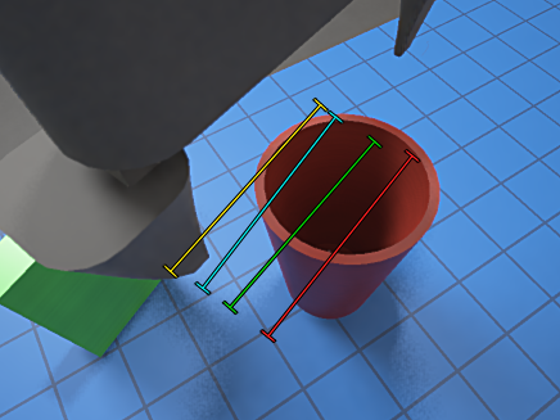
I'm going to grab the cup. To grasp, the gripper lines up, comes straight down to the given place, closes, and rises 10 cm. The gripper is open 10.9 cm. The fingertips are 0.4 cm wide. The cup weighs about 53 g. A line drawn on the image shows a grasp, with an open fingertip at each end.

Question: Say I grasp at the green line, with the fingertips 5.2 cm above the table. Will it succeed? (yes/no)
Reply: yes
